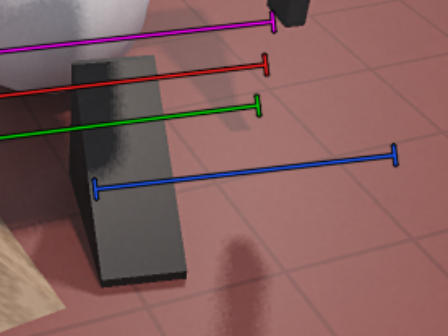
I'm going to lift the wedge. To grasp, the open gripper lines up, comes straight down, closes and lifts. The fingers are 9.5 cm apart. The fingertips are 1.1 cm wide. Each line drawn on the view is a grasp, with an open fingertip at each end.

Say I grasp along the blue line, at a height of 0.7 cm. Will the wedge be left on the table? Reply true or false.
true
